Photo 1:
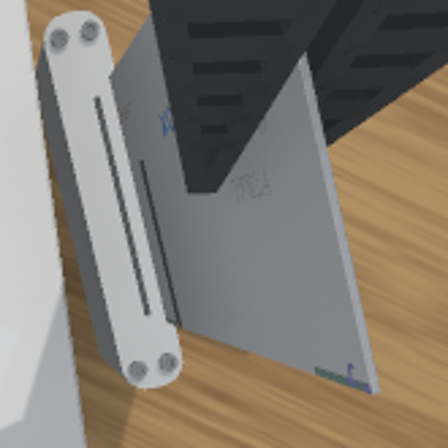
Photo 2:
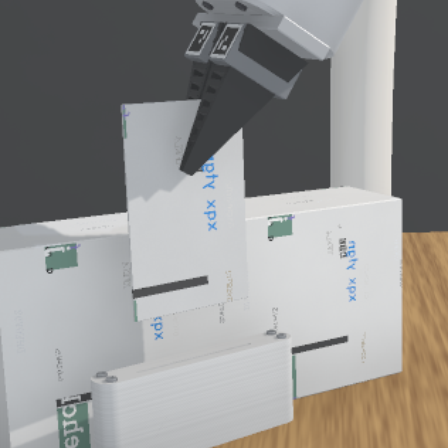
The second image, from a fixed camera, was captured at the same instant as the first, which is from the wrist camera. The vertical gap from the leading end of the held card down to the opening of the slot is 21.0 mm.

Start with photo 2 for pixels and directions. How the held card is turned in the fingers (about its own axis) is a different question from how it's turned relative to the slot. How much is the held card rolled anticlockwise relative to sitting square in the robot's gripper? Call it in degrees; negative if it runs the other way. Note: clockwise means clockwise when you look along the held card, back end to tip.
11

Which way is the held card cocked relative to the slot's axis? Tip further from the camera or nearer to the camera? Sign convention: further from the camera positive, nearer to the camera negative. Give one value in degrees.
0

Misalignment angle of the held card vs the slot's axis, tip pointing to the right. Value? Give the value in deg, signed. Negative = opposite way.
0
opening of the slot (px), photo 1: x=122, y=207
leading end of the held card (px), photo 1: x=139, y=200
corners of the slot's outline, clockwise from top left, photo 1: x=93, y=100, x=100, y=98, x=150, y=312, x=144, y=313
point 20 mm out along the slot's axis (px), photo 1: x=139, y=200
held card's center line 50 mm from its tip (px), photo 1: x=209, y=172
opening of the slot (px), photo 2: x=195, y=357
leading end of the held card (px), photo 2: x=193, y=309
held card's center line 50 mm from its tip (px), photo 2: x=187, y=190
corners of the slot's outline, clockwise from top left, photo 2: x=137, y=371, x=247, y=343, x=249, y=344, x=139, y=372
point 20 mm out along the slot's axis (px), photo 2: x=193, y=311
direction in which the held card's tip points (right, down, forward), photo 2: [-0.01, 0.97, 0.22]
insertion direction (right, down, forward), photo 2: [-0.01, 0.98, 0.22]
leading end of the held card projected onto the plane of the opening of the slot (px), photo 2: x=195, y=357
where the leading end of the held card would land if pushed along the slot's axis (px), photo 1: x=122, y=207

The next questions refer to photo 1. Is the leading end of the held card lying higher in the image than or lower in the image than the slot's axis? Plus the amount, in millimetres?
0.0 mm
